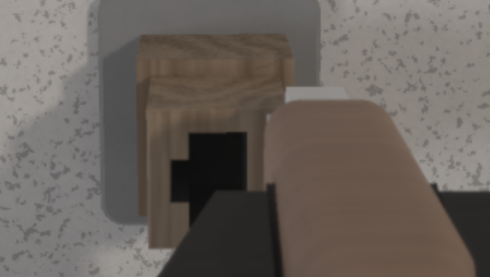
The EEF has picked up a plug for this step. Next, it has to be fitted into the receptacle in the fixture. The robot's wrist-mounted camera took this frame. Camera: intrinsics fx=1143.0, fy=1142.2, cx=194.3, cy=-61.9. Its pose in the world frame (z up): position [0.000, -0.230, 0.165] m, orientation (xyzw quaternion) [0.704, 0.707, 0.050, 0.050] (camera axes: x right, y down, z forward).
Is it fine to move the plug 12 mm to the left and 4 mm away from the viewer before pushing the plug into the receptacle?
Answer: Yes. It's already straight, so go ahead.
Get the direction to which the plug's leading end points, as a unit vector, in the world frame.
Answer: [0.00, 0.00, -1.00]
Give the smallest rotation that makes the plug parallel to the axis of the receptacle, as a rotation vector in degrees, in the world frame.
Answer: [0, 0, 0]
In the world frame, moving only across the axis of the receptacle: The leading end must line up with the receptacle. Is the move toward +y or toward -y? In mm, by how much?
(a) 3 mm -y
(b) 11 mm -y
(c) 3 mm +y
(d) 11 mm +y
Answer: b
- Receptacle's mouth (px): [217, 180]
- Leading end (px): [313, 134]
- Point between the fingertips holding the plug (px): [345, 240]
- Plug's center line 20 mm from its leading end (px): [334, 197]
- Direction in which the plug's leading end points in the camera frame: [0.00, -0.14, 0.99]
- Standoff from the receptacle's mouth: 2 mm
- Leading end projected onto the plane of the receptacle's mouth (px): [312, 130]
